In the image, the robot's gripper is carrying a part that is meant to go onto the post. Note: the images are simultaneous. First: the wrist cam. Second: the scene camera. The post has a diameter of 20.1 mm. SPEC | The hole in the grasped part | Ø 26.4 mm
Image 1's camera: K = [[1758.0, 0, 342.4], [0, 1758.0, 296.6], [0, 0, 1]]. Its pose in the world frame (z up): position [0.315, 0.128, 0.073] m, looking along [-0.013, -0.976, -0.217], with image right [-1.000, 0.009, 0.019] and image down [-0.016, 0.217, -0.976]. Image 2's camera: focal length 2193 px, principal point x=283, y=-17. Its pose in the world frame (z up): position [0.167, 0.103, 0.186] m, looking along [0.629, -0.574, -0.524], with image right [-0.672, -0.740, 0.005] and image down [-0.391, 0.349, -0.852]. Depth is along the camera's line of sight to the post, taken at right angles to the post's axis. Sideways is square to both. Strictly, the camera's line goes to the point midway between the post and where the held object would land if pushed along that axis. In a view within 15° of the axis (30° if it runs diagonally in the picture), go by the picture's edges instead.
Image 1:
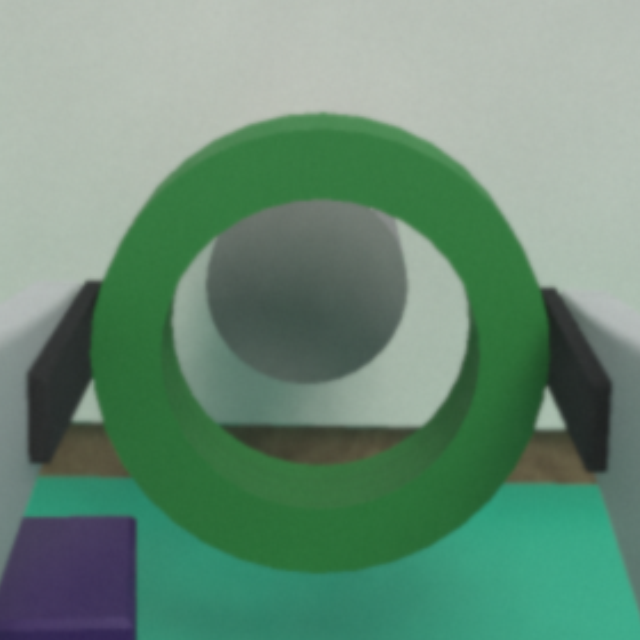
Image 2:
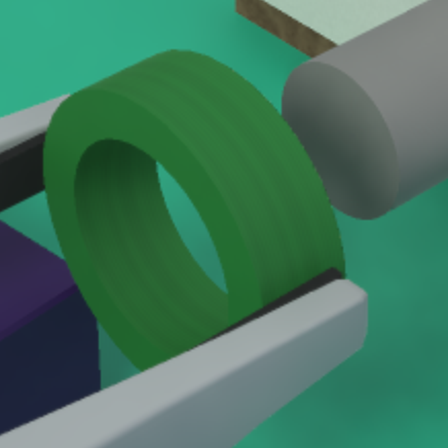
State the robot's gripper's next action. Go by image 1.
It's lined up and straight, so push it straight on.
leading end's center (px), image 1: x=320, y=324
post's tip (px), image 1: x=306, y=286
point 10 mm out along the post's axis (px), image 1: x=305, y=309
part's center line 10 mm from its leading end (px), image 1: x=320, y=352
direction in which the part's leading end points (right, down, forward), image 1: [-0.01, -0.22, 0.98]
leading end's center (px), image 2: x=230, y=206
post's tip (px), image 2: x=339, y=141
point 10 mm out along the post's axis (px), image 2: x=275, y=175
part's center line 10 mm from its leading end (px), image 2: x=161, y=243
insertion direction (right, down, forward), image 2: [0.74, -0.35, 0.57]
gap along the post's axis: 1.80 cm
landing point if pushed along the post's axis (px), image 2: x=347, y=143
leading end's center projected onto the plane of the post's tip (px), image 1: x=321, y=282
